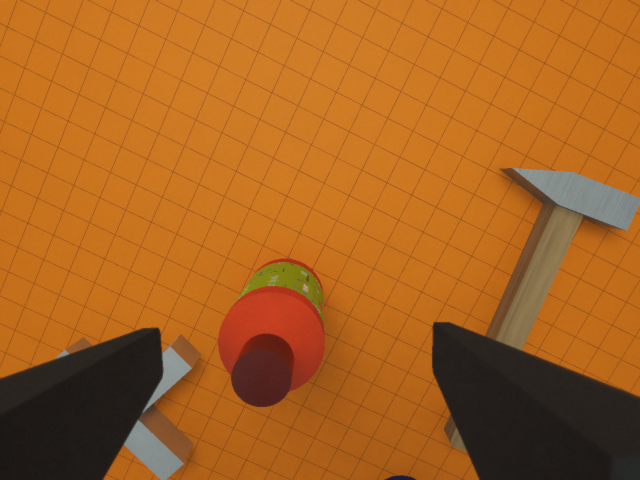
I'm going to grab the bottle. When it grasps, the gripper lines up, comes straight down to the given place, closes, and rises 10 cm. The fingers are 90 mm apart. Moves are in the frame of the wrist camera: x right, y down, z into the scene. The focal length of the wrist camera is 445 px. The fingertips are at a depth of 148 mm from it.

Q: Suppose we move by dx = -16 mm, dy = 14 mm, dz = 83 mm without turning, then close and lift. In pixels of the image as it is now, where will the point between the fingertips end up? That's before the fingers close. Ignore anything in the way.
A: (275, 337)

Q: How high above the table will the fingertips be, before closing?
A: 114 mm

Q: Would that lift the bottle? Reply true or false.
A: true

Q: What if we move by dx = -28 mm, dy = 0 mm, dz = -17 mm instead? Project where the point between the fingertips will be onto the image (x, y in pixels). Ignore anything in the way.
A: (198, 363)

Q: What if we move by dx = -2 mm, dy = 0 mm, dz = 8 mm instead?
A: (292, 343)
